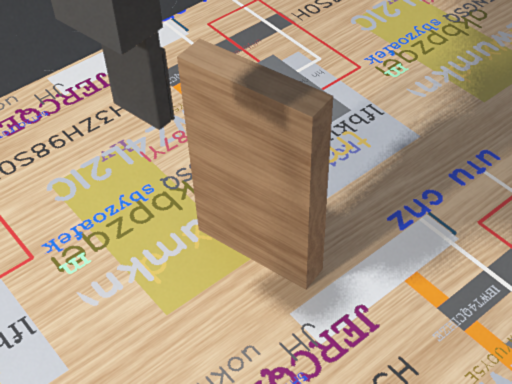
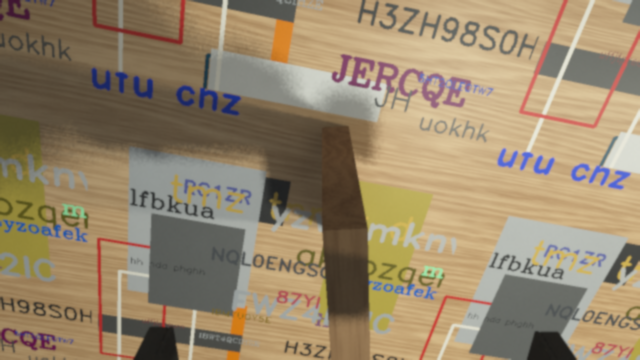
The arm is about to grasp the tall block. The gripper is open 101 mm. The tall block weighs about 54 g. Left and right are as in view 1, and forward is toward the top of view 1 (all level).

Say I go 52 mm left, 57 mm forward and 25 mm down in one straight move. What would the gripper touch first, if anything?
Nothing
